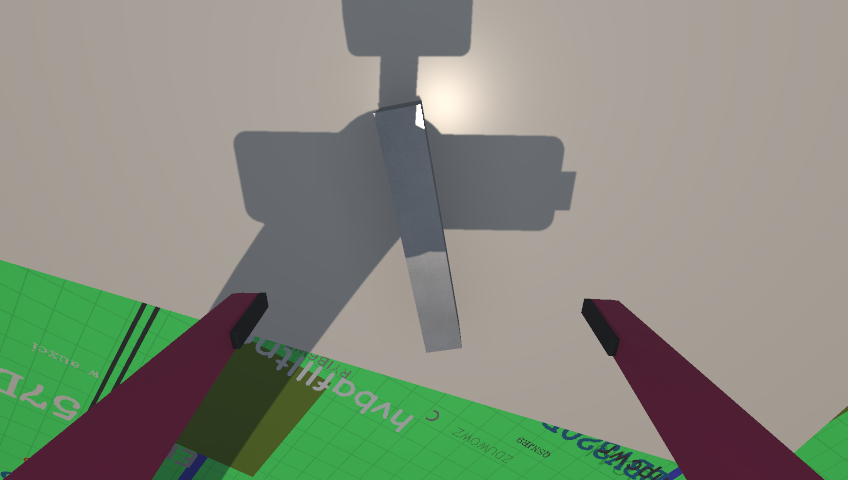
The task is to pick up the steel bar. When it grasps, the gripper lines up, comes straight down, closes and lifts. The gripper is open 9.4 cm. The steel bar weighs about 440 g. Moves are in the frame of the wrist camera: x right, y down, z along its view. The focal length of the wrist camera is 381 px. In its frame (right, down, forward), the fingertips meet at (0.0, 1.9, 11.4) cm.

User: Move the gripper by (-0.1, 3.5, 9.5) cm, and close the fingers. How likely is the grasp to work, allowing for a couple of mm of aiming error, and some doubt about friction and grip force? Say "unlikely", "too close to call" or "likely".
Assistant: too close to call

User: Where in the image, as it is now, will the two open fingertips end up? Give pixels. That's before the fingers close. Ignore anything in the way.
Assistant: (337, 336) and (509, 339)

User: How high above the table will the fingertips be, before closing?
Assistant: 1.3 cm
